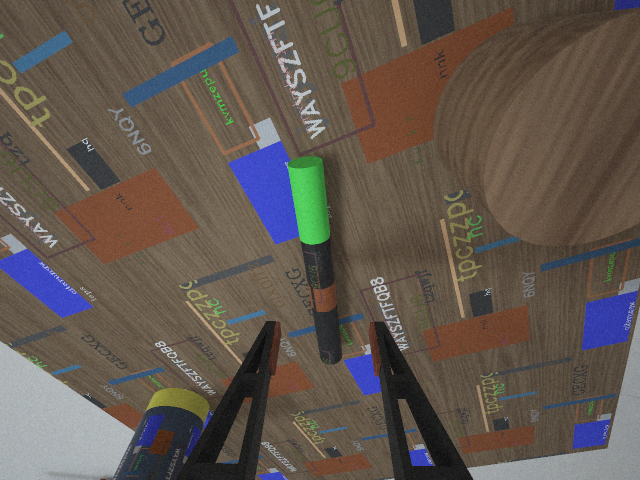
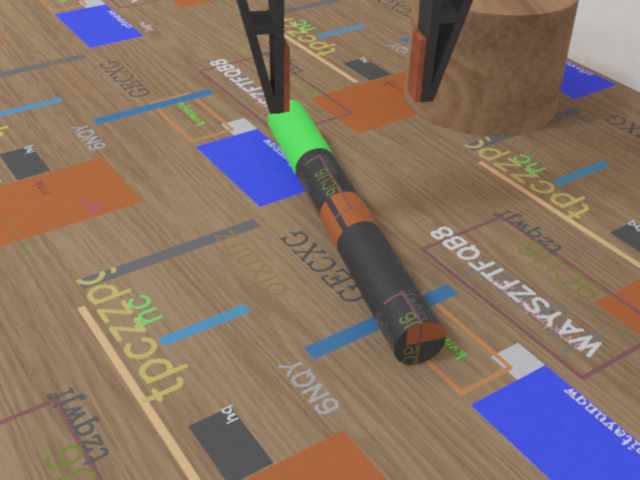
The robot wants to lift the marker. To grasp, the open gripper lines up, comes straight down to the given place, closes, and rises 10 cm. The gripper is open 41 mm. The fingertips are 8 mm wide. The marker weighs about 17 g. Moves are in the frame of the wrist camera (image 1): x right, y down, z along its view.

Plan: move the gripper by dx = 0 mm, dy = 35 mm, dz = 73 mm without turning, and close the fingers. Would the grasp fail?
No
